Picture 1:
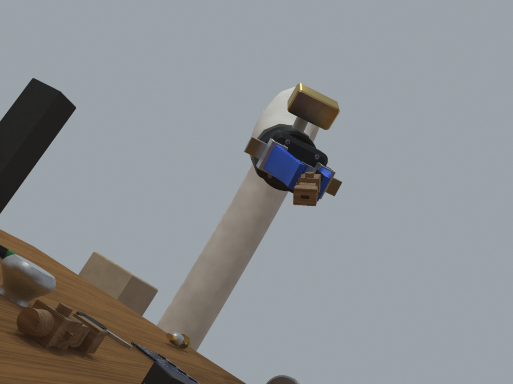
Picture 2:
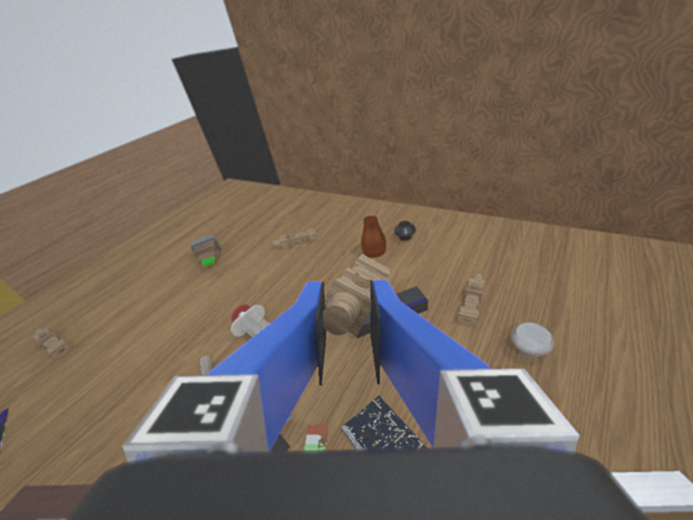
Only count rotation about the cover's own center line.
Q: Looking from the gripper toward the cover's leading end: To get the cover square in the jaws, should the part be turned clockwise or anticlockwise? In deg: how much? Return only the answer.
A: 27° anticlockwise
